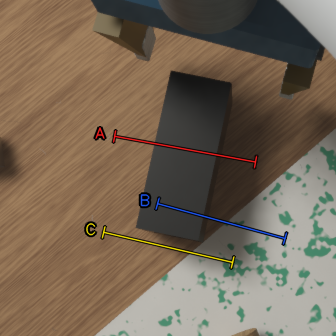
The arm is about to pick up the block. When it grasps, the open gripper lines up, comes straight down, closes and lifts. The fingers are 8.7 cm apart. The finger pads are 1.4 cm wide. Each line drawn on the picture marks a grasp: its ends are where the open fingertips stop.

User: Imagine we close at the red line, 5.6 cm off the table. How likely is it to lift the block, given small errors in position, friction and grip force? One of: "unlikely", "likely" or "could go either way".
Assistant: unlikely
